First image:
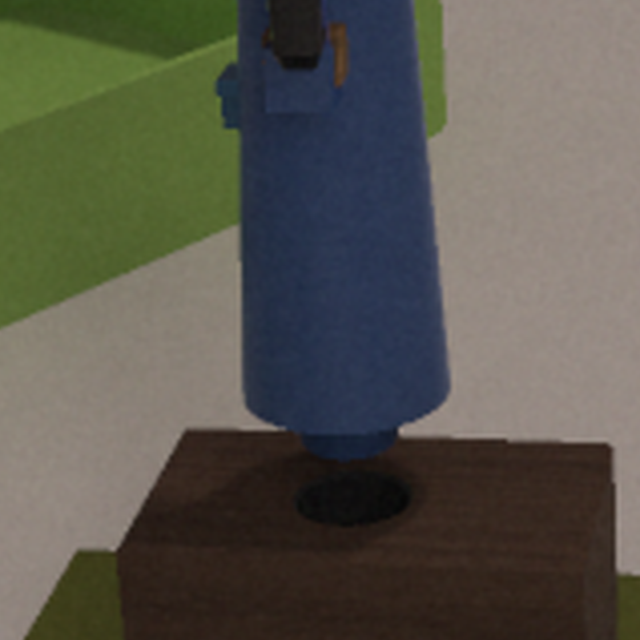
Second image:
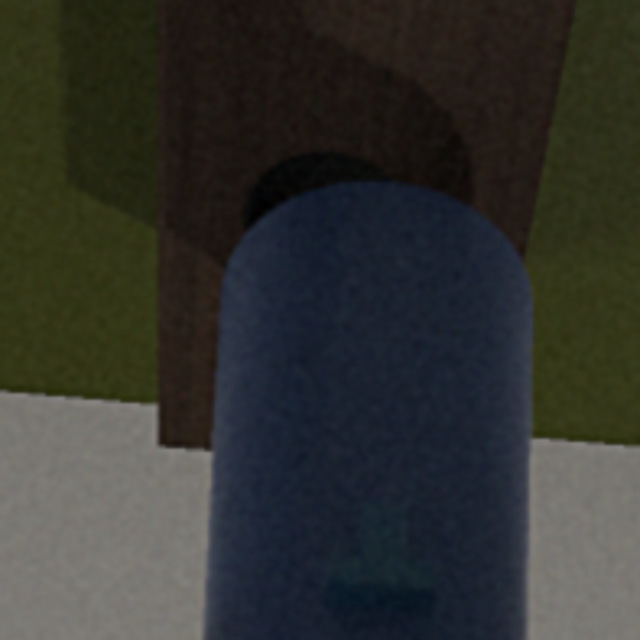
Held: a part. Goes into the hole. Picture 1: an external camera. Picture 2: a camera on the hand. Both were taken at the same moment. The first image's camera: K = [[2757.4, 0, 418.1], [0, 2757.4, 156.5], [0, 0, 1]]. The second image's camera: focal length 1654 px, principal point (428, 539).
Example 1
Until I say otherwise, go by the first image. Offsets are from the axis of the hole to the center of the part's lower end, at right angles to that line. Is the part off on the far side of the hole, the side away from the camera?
Yes
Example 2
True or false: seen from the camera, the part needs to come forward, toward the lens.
True
